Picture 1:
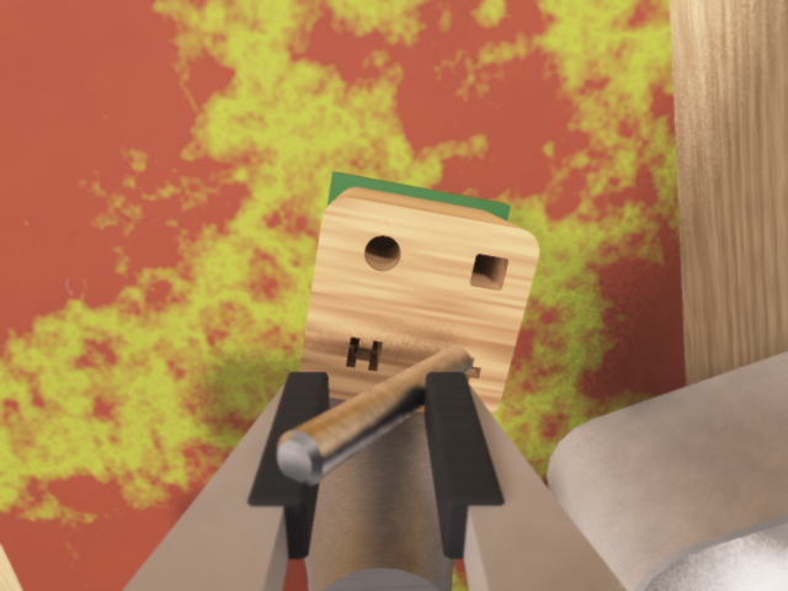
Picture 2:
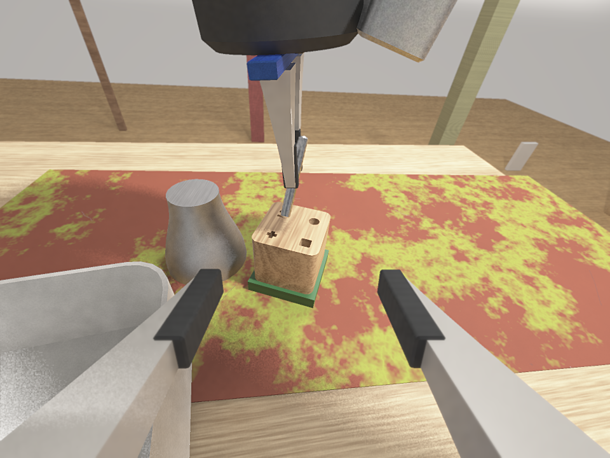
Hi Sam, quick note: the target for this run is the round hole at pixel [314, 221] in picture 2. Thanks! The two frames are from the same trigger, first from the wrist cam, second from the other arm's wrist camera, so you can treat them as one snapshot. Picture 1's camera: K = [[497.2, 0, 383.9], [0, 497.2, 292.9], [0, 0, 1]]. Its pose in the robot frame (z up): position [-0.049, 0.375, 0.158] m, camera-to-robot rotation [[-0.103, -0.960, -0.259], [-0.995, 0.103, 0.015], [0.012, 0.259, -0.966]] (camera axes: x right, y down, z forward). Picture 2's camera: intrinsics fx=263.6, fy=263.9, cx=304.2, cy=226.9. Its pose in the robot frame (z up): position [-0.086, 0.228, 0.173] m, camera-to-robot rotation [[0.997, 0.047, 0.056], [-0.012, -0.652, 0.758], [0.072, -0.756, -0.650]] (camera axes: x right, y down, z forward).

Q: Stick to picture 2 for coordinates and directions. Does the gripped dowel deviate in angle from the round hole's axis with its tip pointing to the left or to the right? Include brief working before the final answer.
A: Tip at (284, 217)
50 mm back along its center line: (302, 139)
If it were straight, that would be at (287, 143)
The difference has a component of 13.6 px to the right
At about 1.74 px/mm, that's 13.6 / 1.74 = 7.8 mm
Its back end leans asin(7.8 / 50) = 9° that way, so its tip points to the left
=> Left
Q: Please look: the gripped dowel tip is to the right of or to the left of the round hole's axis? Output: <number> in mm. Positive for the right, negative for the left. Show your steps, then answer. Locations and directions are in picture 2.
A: Tip at (284, 217), round hole at (314, 221)
Gap along the axis ≈ 13.1 mm
Pushed straight in, it lands at (284, 231)
Its miss has a component of 28.7 px to the left
Scale that way ≈ 1.42 px/mm
Offset = 28.7 / 1.42 = 20.2 mm
=> -20.2
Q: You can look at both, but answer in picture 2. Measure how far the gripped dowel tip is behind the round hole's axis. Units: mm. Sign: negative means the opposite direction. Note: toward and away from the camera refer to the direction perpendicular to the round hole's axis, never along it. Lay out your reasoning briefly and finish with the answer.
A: Tip at (284, 217), round hole at (314, 221)
Gap along the axis ≈ 13.1 mm
Pushed straight in, it lands at (284, 231)
Its miss has a component of 12.8 px toward the viewer
Scale that way ≈ 0.92 px/mm
Offset = 12.8 / 0.92 = 13.9 mm
=> -13.9
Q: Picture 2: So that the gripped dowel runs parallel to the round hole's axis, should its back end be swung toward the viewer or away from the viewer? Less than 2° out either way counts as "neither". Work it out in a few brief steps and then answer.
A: If it were straight, the gripped dowel would be seen about 51° from end-on
It's seen about 80° from end-on
Its back end leans 80 - 51 = 29° away from the viewer, so its tip points toward the viewer
=> Toward
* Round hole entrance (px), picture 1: (382, 253)
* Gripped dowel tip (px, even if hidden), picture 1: (457, 360)
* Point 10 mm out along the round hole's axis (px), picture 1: (383, 262)
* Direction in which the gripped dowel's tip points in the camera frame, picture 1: [0.48, -0.10, 0.87]
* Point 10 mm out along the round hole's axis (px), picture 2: (315, 210)
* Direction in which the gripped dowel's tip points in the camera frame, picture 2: [-0.24, 0.95, 0.19]
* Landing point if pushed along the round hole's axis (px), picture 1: (448, 338)
